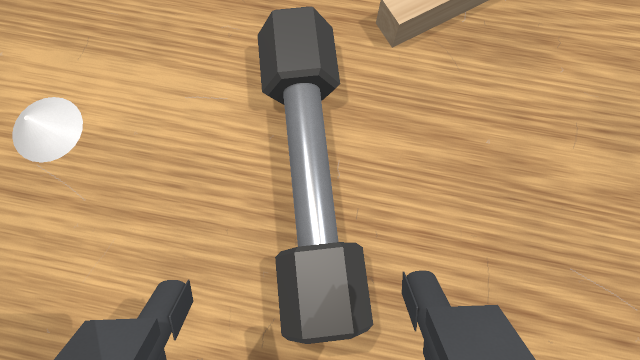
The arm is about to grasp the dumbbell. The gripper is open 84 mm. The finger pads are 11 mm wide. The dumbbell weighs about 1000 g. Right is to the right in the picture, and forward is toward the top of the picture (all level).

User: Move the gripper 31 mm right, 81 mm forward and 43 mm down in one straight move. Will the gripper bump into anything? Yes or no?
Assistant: No

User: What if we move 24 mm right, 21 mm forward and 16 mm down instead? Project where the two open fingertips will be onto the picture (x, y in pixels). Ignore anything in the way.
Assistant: (260, 241) and (444, 234)

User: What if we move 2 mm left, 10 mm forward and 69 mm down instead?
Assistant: (228, 267) and (372, 262)

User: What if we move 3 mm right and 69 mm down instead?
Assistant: (236, 285) and (381, 280)

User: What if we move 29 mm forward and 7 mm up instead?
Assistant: (191, 215) and (401, 207)
